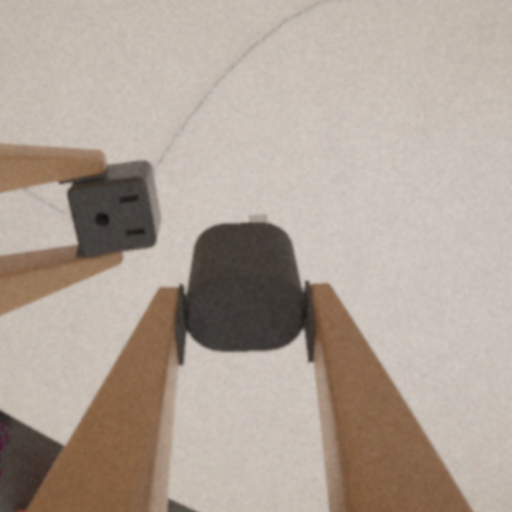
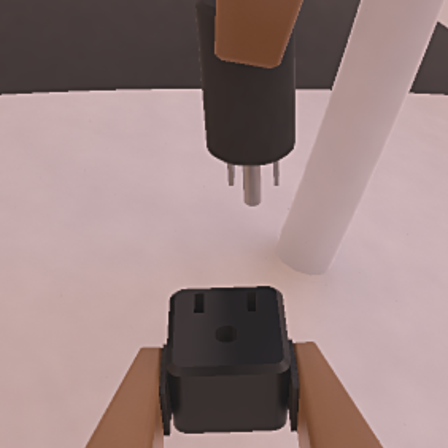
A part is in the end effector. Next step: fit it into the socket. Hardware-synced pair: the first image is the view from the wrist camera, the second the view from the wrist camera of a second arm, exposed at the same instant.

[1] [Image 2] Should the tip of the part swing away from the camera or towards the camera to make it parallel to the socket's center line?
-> Towards
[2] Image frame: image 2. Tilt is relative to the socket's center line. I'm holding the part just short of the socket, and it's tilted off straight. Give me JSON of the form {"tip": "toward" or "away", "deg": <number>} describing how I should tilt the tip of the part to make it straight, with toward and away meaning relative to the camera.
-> {"tip": "toward", "deg": 2}
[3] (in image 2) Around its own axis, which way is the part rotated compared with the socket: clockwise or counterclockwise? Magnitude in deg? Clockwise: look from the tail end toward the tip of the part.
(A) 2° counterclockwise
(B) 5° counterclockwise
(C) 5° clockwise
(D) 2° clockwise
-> C
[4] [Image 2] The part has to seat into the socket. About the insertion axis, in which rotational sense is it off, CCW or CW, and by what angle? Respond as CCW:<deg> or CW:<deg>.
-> CW:5
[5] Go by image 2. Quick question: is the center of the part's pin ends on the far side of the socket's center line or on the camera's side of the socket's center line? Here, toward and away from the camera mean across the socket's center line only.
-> Far side
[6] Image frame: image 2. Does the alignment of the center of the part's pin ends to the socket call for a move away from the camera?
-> No
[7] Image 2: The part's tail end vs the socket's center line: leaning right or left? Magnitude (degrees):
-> Left, 1°
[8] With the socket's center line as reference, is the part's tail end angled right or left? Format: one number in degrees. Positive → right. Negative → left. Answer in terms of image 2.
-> -1
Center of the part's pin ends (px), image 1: [243, 233]
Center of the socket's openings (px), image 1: [118, 217]
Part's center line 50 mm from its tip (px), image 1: [244, 303]
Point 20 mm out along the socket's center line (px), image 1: [109, 240]
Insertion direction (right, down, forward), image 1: [0.02, -0.39, 0.92]
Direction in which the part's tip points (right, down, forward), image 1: [0.05, -0.36, 0.93]
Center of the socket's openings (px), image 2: [225, 316]
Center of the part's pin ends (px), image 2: [253, 190]
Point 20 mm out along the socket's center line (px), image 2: [223, 249]
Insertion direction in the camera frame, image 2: [0.04, 0.77, 0.63]
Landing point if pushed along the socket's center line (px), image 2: [253, 212]
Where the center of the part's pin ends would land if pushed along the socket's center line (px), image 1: [242, 225]
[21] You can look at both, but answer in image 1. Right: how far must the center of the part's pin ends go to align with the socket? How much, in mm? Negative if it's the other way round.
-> -44.0
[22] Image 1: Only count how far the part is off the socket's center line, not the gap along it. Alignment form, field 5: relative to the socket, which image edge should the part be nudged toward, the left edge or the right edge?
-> Left edge
